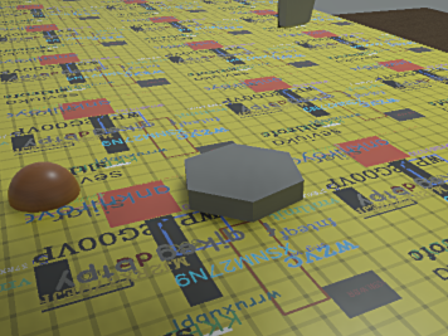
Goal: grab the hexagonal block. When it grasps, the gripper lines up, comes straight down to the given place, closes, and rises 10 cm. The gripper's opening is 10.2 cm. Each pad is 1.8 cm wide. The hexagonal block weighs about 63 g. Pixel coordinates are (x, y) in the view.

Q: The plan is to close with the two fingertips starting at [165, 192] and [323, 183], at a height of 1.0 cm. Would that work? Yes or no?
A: Yes
